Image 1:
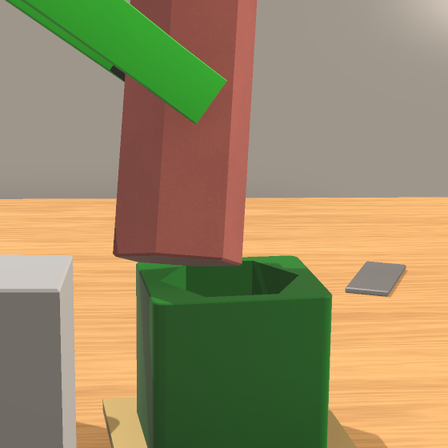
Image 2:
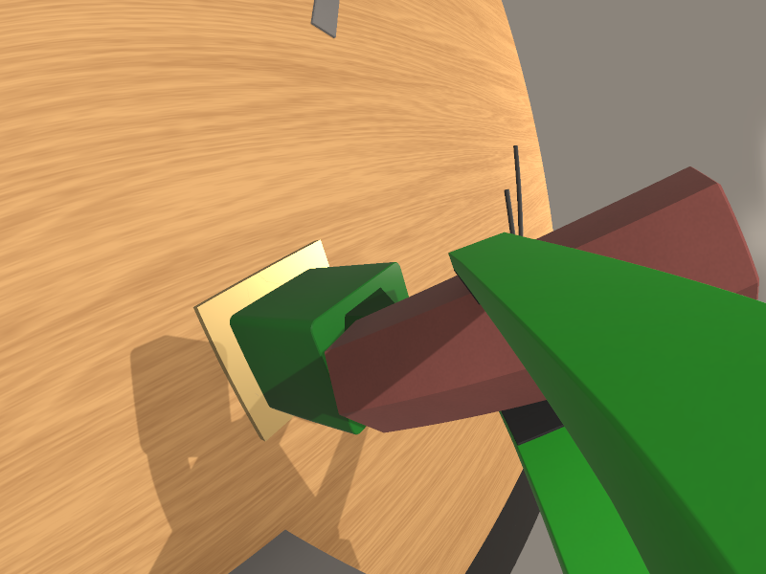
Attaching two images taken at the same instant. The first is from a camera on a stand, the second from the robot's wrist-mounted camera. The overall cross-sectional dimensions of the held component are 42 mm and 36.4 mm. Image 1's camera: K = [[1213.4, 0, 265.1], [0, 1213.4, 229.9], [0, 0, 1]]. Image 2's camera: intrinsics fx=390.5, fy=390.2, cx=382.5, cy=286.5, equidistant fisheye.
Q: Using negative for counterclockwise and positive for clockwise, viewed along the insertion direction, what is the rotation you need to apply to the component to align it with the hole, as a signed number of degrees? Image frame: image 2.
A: +2°

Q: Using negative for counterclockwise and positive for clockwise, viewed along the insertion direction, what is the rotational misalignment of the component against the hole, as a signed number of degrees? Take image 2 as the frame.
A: -2°

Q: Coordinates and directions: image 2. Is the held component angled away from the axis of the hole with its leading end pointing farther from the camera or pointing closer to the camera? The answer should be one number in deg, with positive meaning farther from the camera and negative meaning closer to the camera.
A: 7

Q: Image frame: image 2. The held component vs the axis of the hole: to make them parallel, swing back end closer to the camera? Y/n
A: no

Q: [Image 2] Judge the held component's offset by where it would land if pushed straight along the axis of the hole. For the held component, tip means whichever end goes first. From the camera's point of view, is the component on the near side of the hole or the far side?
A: The near side.

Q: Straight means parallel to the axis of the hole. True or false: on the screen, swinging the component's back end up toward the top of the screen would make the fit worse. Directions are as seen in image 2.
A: True

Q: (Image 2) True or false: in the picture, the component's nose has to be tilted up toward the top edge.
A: True
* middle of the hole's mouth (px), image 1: x=230, y=277
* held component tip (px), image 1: x=178, y=261
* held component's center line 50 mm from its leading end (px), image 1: x=187, y=107
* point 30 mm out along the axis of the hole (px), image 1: x=231, y=187
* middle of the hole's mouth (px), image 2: x=378, y=345
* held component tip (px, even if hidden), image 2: x=367, y=376
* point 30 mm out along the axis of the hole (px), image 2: x=445, y=350
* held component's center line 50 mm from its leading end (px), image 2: x=490, y=338
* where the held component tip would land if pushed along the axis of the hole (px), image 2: x=353, y=374
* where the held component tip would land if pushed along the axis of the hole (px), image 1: x=177, y=281
